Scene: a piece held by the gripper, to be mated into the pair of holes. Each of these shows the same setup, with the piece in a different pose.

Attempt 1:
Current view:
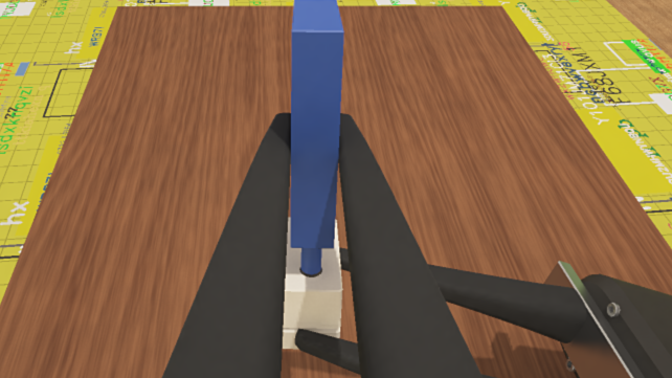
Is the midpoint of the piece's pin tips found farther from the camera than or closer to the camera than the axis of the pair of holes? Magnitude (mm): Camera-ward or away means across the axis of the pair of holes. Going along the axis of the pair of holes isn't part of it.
0.0 mm
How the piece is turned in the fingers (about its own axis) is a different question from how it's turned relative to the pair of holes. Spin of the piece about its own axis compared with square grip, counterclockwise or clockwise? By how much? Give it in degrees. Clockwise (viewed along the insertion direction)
0°
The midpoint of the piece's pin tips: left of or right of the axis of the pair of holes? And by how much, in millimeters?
0.0 mm
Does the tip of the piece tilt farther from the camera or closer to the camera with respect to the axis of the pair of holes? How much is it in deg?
0°
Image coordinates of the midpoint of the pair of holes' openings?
(310, 250)
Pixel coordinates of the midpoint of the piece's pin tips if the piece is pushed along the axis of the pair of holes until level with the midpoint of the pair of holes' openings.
(310, 250)
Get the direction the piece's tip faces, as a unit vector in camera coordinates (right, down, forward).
[-0.01, 0.91, 0.42]
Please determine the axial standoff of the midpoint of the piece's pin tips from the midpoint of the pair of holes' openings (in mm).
0.2

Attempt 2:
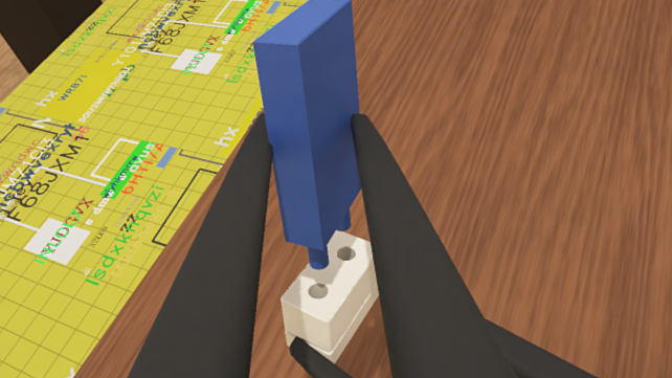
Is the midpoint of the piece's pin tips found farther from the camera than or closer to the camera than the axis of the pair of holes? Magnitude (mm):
0.1 mm closer
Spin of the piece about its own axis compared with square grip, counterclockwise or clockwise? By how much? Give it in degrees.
25° clockwise
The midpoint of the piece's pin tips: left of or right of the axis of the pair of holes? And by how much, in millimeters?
0.0 mm
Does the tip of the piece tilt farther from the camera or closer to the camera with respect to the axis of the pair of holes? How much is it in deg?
3° closer
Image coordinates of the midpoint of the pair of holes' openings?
(332, 271)
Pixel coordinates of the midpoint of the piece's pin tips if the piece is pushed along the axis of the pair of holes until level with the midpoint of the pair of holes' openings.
(332, 271)
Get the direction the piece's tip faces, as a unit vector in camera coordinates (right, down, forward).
[0.12, 0.87, 0.47]
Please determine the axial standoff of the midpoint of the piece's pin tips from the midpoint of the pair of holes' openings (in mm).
11.9

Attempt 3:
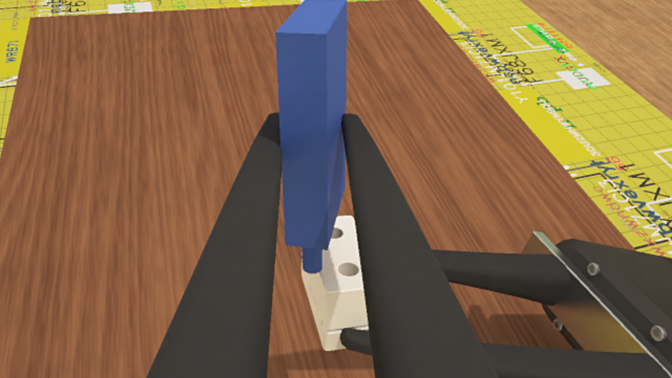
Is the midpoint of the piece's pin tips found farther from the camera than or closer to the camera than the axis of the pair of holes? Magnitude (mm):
1.4 mm closer
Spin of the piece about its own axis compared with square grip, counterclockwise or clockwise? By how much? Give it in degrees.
12° clockwise
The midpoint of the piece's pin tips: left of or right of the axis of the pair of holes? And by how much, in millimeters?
6.9 mm left
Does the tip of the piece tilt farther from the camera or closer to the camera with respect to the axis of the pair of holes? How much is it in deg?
1° farther
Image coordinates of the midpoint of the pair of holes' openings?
(340, 249)
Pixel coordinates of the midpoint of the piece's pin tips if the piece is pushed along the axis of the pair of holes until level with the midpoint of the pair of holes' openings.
(318, 251)
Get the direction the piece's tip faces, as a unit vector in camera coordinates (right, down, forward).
[0.03, 0.91, 0.42]
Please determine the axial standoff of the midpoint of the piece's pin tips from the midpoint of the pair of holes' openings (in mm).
0.7

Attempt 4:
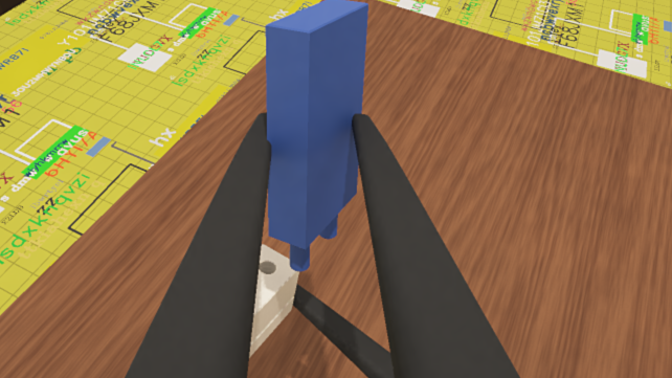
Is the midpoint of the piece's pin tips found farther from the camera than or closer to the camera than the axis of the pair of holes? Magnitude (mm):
6.0 mm closer
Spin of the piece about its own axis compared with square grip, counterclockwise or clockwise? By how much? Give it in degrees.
29° clockwise
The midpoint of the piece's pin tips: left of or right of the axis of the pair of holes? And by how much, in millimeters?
17.9 mm right
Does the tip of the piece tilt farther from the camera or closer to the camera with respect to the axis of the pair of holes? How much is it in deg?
4° closer
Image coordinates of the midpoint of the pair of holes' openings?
(252, 282)
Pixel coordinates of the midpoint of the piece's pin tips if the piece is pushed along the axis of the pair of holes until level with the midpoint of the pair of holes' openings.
(302, 305)
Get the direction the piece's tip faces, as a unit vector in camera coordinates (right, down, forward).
[-0.01, 0.91, 0.42]
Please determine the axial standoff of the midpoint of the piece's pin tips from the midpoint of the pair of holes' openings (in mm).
24.8

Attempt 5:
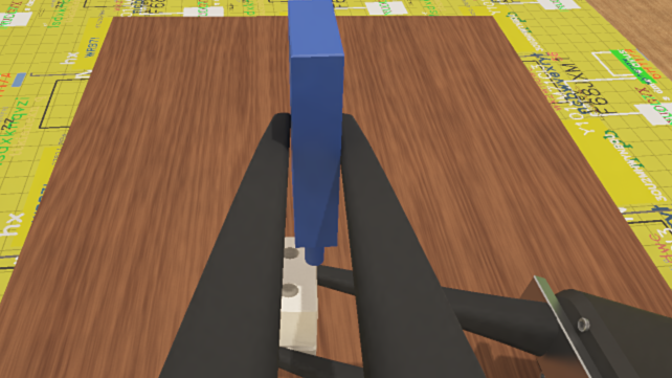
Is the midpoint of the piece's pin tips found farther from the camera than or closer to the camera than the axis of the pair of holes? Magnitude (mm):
3.1 mm farther
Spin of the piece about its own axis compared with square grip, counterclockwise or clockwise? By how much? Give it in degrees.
3° counterclockwise
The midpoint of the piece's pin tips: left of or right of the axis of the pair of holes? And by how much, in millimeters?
7.3 mm right
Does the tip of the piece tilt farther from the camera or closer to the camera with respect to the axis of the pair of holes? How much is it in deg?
9° farther
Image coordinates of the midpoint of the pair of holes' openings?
(289, 270)
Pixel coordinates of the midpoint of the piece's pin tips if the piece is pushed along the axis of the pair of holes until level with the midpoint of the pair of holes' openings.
(311, 264)
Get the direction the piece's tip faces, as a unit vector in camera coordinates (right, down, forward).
[0.02, 0.83, 0.55]
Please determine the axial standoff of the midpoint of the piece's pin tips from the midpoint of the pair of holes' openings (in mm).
10.5

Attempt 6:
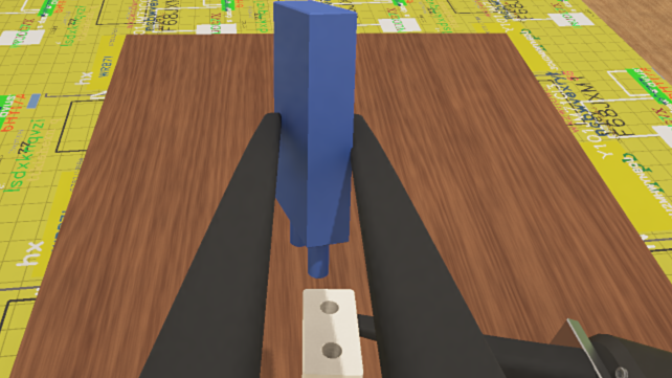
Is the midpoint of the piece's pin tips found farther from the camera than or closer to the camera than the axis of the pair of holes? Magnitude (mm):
0.7 mm closer
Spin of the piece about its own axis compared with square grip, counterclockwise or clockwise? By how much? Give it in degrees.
18° counterclockwise
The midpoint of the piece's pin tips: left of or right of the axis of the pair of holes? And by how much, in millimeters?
7.7 mm left
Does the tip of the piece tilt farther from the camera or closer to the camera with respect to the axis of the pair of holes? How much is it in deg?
8° closer
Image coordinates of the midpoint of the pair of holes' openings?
(330, 327)
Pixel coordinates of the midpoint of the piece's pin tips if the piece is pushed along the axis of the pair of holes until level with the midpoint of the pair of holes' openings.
(306, 327)
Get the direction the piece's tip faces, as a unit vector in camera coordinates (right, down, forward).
[0.00, 0.96, 0.29]
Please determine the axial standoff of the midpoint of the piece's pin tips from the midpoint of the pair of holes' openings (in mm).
27.8

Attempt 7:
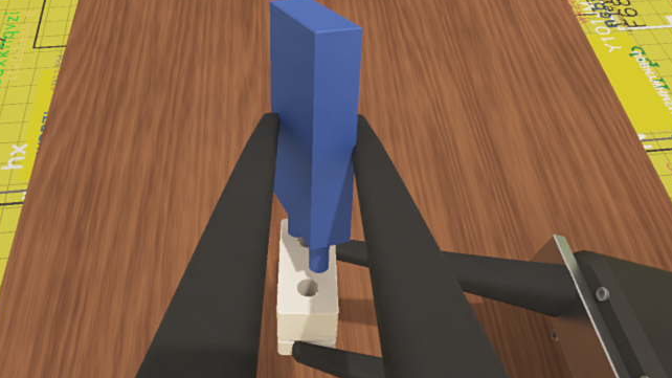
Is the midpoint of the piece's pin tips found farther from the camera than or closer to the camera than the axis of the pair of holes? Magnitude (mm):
2.2 mm farther
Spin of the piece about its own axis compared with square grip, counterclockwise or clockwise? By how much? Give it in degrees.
21° counterclockwise
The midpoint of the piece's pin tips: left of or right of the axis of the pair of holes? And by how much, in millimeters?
0.2 mm left
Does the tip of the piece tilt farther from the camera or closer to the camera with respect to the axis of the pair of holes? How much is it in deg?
13° closer
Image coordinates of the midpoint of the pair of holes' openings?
(307, 262)
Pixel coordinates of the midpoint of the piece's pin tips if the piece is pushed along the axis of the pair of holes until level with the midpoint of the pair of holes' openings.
(307, 256)
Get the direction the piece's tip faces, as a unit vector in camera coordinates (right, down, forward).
[-0.01, 0.91, 0.42]
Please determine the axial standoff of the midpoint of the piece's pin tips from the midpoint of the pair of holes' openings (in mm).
3.3

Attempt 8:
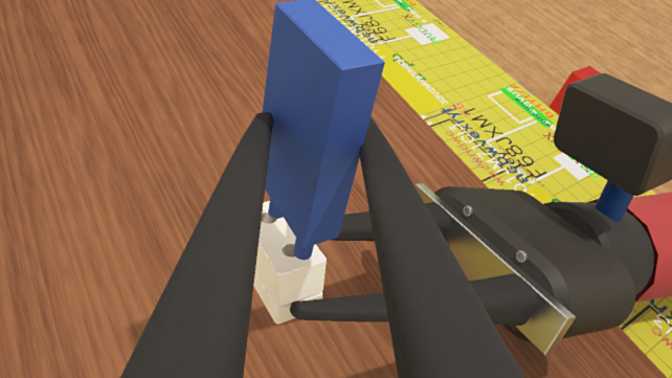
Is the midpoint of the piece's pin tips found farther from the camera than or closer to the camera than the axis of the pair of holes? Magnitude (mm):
8.7 mm closer
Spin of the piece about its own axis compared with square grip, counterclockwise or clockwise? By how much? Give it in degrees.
29° counterclockwise
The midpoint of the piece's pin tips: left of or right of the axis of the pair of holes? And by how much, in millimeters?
3.1 mm right
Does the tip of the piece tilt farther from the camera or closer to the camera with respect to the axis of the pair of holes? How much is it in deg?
8° farther
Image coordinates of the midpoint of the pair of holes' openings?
(279, 233)
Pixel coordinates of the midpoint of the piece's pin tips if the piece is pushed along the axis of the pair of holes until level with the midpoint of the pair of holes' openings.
(287, 251)
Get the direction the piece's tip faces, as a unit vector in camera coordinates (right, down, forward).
[-0.13, 0.79, 0.60]
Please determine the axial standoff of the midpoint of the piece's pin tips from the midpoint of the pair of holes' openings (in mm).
7.9
